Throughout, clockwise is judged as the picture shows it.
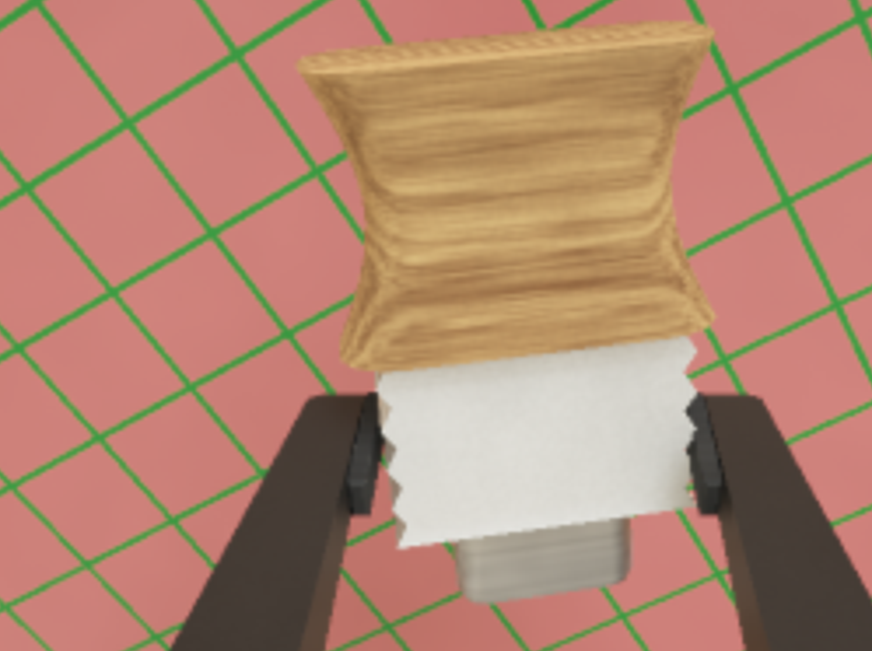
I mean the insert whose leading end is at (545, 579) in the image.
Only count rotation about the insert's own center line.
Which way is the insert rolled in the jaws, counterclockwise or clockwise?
counterclockwise

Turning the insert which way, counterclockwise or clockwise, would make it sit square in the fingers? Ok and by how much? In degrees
clockwise, 9.1 degrees
